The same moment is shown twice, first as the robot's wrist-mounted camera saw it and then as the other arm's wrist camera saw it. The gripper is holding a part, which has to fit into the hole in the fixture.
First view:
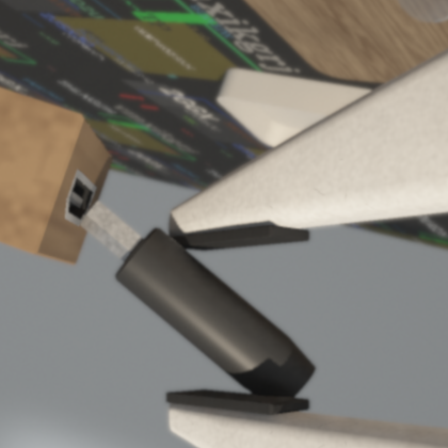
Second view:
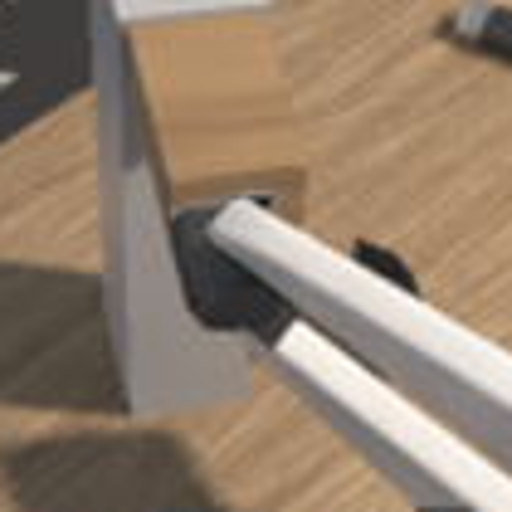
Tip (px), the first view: (92, 215)
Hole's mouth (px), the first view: (79, 200)
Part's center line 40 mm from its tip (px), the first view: (291, 383)
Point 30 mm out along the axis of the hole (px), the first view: (276, 269)
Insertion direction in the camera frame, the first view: [-0.93, -0.34, 0.14]
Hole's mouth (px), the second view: (239, 204)
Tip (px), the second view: (206, 208)
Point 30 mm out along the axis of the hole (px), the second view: (273, 318)
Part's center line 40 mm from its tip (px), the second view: (237, 309)
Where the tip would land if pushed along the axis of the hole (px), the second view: (204, 204)
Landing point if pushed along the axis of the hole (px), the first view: (85, 213)

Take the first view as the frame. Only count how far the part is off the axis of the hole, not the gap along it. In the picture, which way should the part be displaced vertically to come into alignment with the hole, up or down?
Up

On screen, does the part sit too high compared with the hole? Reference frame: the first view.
No

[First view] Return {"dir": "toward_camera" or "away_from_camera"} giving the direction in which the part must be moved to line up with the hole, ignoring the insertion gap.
{"dir": "toward_camera"}

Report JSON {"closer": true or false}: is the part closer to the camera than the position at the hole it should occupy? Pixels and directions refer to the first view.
{"closer": false}

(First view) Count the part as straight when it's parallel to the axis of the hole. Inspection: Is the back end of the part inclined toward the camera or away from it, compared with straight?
The back end is inclined 2° away from the camera.

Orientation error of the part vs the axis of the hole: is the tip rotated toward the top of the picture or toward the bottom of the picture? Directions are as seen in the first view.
Up

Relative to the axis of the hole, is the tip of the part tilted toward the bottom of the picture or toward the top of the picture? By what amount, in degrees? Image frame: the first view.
Up, 21°

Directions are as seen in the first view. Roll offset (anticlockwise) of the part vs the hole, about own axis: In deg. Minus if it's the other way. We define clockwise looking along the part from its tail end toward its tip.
-1

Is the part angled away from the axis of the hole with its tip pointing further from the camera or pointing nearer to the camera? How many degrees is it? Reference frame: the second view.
Further, 21°

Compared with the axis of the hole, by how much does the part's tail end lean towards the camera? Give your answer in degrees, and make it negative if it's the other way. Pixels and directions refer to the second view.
21
